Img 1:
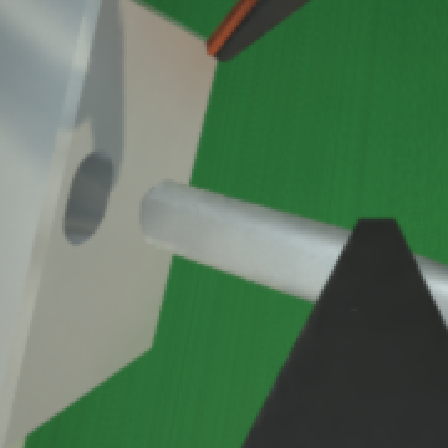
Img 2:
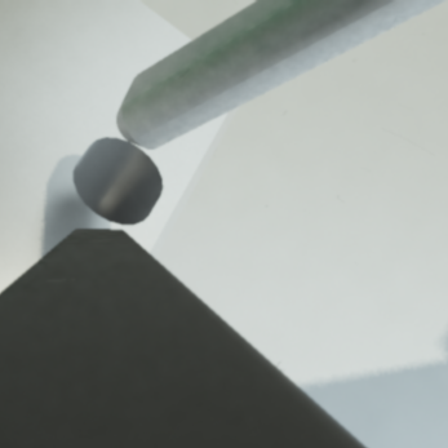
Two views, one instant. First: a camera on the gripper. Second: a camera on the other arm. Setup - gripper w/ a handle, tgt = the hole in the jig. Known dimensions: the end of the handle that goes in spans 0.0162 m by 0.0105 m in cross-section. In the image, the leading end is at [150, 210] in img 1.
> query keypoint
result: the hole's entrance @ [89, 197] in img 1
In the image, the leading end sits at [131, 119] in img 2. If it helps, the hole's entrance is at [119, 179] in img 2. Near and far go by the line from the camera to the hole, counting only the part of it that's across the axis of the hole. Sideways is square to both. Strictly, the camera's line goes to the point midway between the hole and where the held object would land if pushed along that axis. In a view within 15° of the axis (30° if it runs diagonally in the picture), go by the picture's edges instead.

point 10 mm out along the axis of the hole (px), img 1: [130, 207]
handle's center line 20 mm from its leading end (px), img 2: [221, 69]
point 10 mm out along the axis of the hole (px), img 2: [144, 145]
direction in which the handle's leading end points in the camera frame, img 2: [-0.68, 0.22, 0.70]
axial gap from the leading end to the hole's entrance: 12.7 mm
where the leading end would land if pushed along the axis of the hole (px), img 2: [100, 164]
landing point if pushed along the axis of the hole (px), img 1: [100, 197]
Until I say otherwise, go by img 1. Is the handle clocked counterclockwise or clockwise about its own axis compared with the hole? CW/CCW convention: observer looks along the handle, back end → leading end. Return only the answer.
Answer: counterclockwise
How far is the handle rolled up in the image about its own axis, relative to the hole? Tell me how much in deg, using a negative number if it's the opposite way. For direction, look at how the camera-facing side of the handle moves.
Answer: -7.4
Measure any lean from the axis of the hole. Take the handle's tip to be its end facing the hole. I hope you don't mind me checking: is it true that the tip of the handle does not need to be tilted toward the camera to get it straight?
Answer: No
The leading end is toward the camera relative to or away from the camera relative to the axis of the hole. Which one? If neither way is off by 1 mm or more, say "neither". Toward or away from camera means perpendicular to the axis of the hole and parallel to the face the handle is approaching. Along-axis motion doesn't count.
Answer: away
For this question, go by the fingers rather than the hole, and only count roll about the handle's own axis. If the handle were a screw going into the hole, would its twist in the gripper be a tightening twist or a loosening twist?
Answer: It would be a tightening twist of 17.5 degrees.
